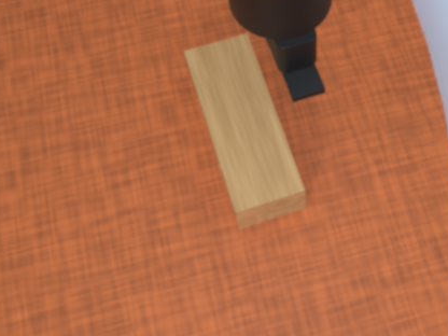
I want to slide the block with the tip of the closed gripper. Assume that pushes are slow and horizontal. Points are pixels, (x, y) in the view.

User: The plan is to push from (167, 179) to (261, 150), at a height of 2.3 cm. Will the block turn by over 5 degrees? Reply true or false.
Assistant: true
